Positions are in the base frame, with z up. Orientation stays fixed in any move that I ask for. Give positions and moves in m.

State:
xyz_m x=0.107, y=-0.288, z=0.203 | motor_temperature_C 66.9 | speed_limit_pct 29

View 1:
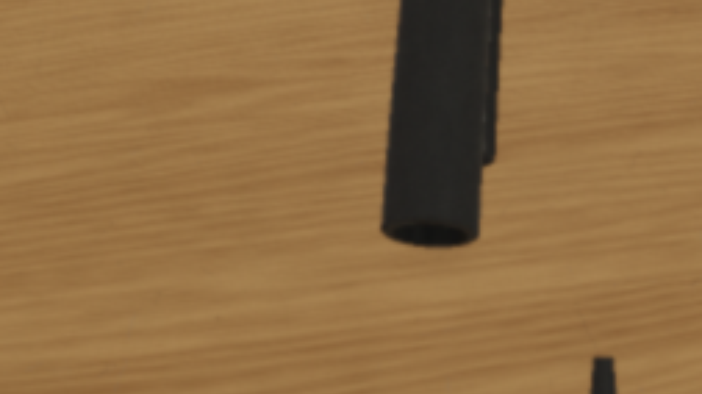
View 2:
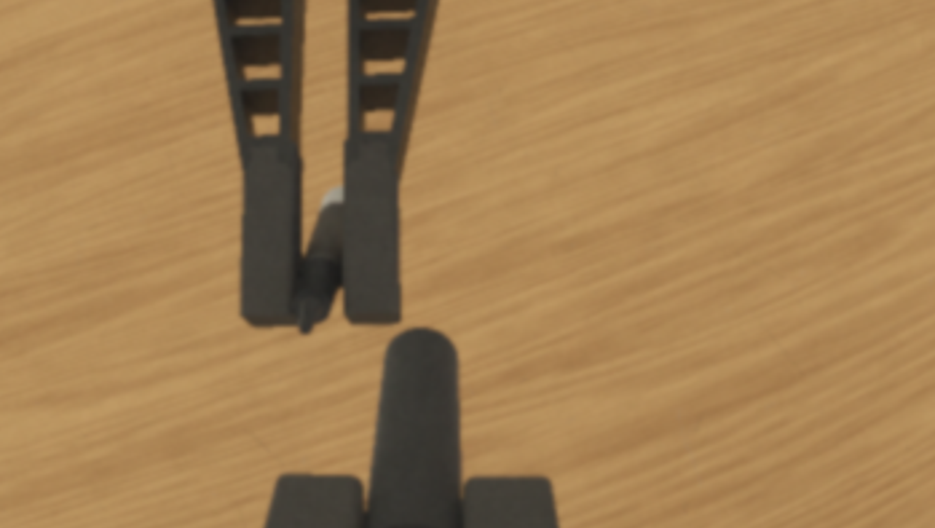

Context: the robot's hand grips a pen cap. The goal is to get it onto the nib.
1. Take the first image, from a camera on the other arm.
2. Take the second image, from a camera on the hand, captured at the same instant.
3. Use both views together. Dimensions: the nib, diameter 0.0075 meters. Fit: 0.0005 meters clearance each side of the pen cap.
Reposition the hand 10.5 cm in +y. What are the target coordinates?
x=0.107, y=-0.183, z=0.203
